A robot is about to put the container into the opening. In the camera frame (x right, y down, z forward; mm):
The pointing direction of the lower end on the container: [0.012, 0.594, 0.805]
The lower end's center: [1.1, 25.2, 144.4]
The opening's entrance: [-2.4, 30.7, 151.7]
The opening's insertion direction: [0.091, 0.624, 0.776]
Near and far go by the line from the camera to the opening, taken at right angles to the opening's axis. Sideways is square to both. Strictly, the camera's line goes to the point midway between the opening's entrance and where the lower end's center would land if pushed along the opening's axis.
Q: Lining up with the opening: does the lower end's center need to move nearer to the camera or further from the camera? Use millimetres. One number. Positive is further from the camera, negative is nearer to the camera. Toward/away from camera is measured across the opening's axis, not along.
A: +1.0

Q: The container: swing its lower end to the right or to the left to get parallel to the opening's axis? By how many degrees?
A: right, 4.0°

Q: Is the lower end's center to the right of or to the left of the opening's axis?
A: right

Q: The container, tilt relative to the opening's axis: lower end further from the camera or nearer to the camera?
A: further
